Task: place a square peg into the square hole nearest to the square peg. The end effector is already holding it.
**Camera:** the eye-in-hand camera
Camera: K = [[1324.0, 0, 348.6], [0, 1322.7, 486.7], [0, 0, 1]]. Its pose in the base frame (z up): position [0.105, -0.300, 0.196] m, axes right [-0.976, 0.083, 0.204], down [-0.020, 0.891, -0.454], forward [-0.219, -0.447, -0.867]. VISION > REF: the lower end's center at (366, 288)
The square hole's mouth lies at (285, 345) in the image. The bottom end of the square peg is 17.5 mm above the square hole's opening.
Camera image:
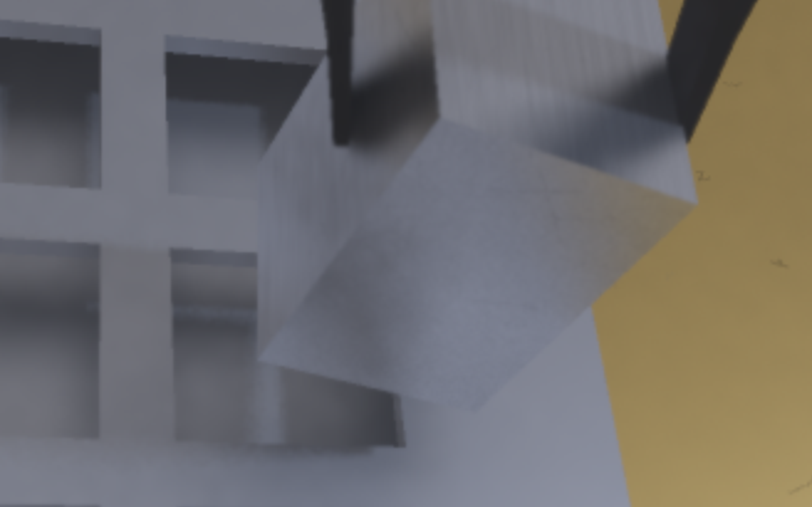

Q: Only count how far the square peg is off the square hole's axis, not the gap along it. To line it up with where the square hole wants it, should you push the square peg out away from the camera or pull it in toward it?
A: Pull in
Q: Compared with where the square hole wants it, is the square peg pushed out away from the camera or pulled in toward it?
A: Pushed out
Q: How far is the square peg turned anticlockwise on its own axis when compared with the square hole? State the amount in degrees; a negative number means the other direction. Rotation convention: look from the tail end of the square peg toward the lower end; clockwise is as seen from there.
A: -3
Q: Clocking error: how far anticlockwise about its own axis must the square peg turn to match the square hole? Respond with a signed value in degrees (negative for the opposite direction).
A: 3
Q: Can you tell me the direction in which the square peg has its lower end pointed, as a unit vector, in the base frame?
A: [0.25, 0.00, -0.97]
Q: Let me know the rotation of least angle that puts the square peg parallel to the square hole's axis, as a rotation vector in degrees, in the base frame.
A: [0, 14, 0]
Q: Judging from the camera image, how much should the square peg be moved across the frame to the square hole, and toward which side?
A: 9 mm toward the left
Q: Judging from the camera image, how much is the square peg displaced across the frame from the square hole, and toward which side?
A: 9 mm toward the right
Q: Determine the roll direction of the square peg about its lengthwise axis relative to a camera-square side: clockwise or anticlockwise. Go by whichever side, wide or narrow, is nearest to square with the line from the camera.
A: anticlockwise
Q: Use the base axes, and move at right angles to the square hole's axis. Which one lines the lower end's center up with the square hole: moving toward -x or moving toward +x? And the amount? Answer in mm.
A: +x, 9 mm
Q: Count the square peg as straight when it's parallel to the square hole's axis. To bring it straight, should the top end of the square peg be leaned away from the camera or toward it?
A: Lean it 5 degrees toward the camera.
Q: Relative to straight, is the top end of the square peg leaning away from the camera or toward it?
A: It leans 5 degrees away from the camera.
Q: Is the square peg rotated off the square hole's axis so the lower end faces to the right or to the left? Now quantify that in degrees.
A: left, 14 deg
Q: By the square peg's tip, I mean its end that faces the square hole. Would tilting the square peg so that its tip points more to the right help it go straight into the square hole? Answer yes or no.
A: yes
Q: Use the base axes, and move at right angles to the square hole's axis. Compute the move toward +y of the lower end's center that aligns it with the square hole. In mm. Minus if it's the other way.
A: -1
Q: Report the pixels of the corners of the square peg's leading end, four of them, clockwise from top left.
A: (257, 165), (459, 226), (475, 412), (257, 360)
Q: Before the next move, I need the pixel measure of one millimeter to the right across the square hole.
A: 6.3
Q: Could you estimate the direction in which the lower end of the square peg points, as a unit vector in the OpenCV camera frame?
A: [-0.44, 0.44, 0.79]
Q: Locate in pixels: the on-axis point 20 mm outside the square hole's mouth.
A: (307, 271)
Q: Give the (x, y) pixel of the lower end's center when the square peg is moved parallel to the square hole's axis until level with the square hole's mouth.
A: (342, 351)
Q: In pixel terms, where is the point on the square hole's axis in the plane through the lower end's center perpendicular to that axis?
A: (304, 281)
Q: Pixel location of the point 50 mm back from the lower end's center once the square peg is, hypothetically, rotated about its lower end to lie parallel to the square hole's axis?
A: (458, 38)
